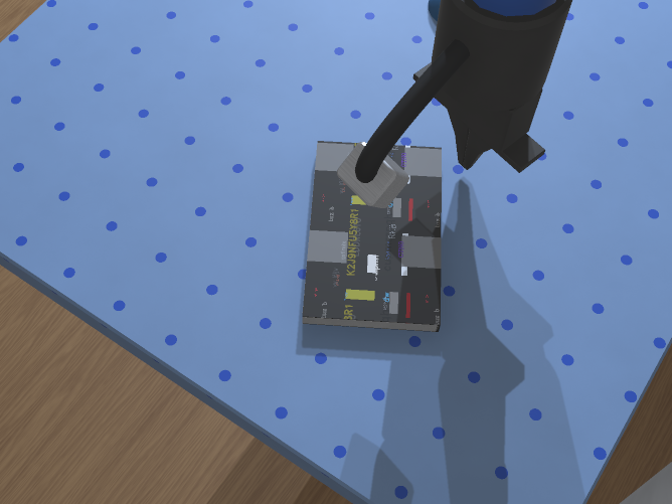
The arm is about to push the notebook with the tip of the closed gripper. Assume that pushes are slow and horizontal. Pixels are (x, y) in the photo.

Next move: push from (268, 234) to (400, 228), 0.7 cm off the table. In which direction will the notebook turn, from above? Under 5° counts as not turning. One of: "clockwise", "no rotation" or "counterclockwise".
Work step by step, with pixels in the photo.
In the photo, it goes mostly right.
The center of mass is at (375, 231).
The push's line passes through the center of mass.
Pushing right, through the center of mass, slides it with almost no turn.
Answer: no rotation
